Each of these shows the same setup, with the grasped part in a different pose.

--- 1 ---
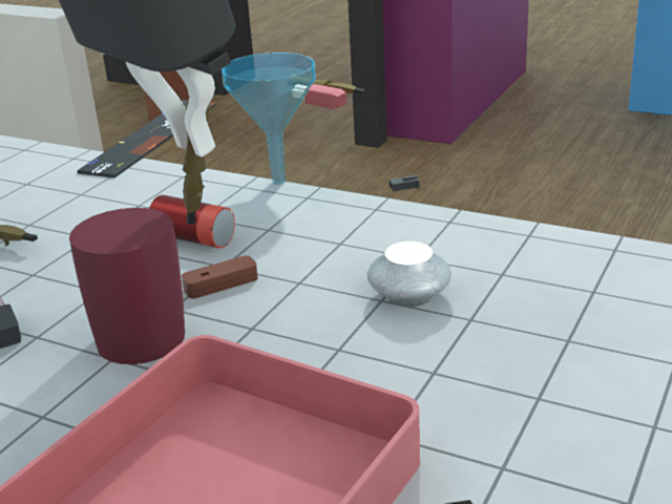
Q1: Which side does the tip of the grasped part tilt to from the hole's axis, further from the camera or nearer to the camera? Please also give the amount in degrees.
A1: 14.3° further
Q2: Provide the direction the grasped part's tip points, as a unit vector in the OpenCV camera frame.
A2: [-0.15, 0.75, 0.64]

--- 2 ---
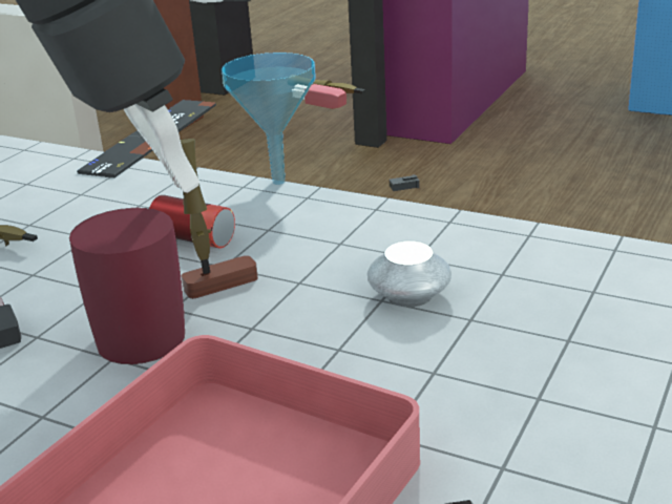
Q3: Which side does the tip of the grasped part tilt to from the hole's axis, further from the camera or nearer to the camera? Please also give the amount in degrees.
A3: 7.8° nearer
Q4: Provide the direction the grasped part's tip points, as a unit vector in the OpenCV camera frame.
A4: [0.12, 0.93, 0.35]

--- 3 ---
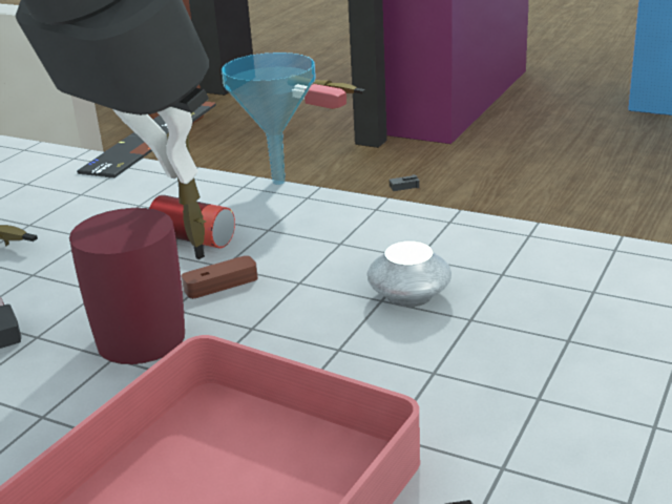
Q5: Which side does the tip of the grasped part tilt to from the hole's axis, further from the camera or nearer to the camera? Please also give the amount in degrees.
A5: 1.6° further
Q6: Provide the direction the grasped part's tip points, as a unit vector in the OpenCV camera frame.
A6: [0.08, 0.86, 0.50]

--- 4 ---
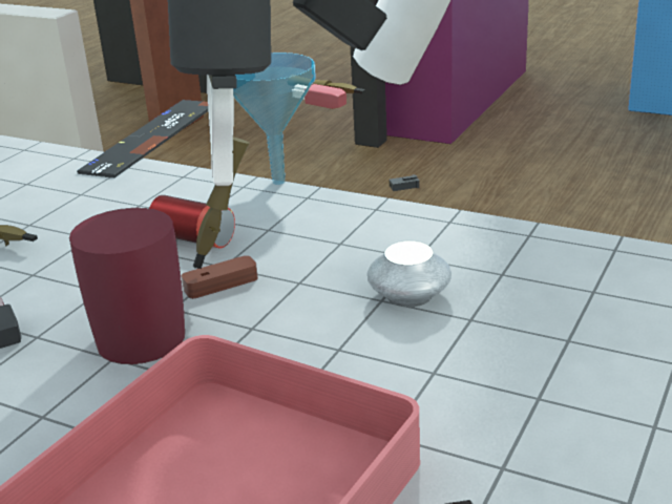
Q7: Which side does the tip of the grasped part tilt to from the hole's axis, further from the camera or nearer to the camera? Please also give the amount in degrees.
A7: 8.8° nearer
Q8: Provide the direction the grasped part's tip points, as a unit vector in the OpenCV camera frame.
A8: [-0.33, 0.91, 0.24]

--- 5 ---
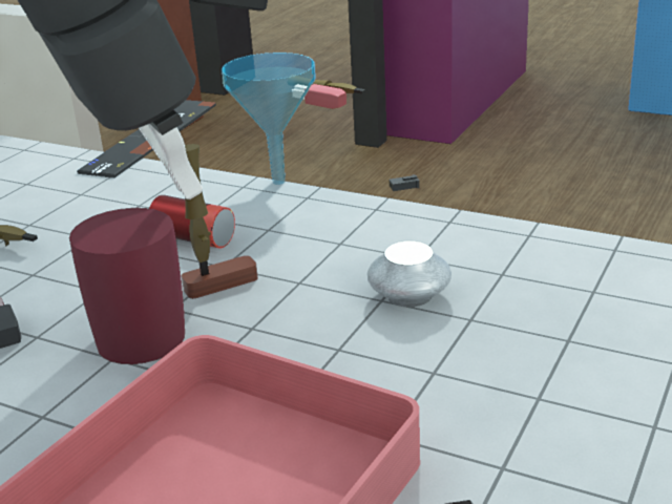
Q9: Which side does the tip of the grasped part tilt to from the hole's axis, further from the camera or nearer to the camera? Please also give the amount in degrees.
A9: 0.0°
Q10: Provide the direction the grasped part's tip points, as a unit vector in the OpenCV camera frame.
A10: [0.05, 0.88, 0.47]

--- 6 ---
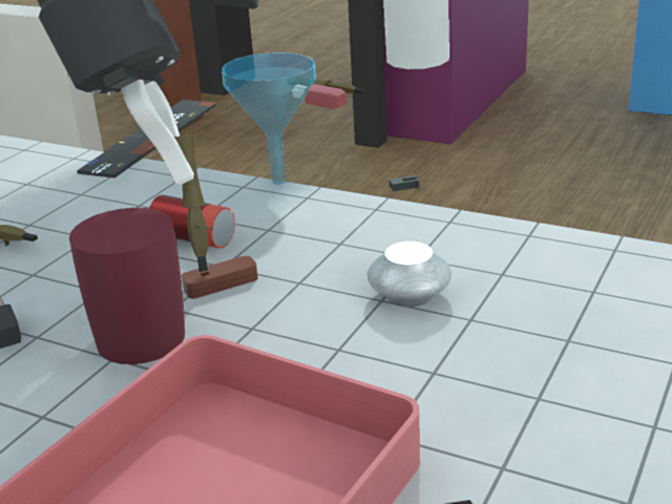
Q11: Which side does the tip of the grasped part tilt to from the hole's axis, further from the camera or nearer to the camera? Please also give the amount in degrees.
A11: 19.8° nearer
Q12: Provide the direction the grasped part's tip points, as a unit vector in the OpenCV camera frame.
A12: [0.12, 0.98, 0.15]

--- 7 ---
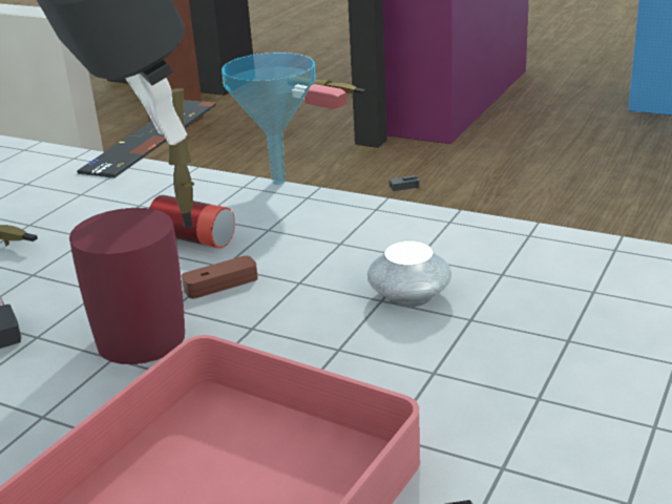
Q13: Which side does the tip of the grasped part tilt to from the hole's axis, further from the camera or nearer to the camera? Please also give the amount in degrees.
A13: 8.0° nearer
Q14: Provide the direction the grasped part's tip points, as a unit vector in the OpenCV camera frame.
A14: [0.06, 0.94, 0.34]

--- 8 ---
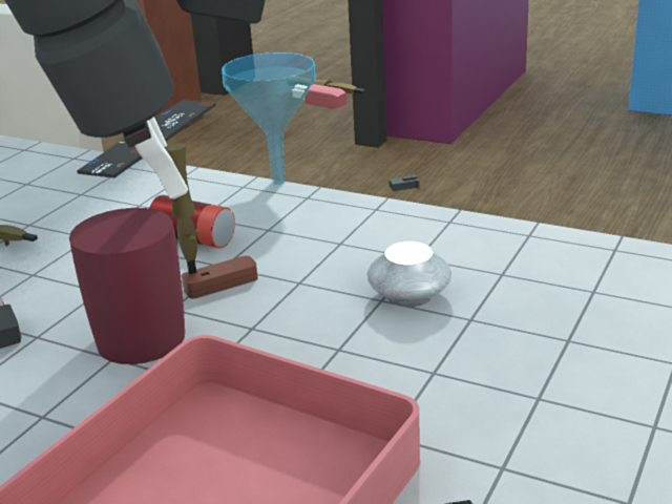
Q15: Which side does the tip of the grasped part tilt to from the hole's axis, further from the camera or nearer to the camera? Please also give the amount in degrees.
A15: 0.0°
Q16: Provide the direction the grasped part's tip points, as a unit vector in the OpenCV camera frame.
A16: [0.05, 0.88, 0.47]
